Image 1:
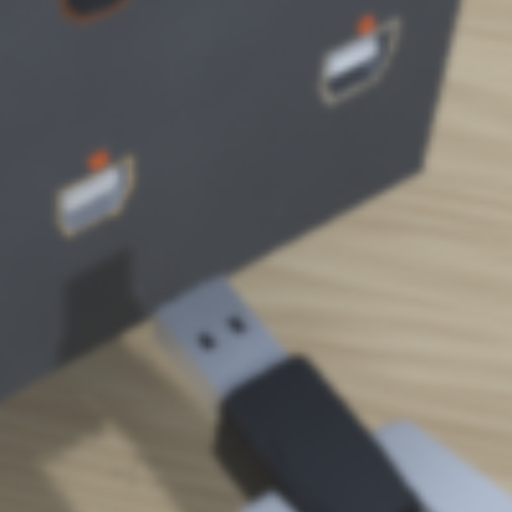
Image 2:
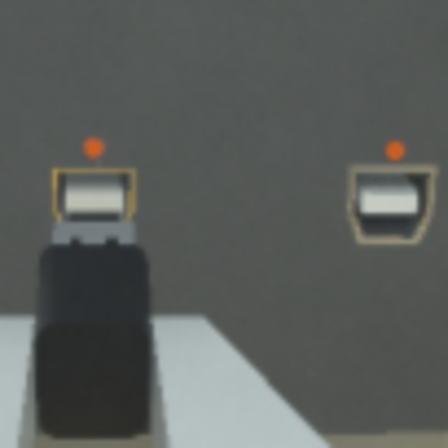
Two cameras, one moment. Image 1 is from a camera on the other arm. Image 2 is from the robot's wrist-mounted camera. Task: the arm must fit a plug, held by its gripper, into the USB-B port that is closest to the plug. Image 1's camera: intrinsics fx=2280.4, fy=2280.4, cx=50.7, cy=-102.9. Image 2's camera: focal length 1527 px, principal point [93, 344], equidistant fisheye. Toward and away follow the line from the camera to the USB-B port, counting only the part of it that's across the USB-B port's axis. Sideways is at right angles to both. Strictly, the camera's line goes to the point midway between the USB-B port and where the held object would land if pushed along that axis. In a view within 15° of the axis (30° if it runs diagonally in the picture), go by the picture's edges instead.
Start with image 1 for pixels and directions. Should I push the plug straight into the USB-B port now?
Yes. It's lined up and straight, so guide it straight in.
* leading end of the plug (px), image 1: [185, 312]
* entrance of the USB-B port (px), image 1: [94, 198]
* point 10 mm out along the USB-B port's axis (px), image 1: [150, 268]
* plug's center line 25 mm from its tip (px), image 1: [340, 507]
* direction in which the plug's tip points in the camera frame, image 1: [-0.54, -0.61, 0.58]
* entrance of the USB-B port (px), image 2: [93, 203]
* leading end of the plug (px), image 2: [93, 254]
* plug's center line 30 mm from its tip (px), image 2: [93, 380]
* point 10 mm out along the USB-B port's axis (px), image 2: [93, 234]
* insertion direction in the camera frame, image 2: [0.00, -0.41, 0.91]
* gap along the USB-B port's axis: 16 mm
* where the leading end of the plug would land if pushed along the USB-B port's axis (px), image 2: [93, 203]
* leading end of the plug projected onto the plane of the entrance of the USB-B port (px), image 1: [94, 199]
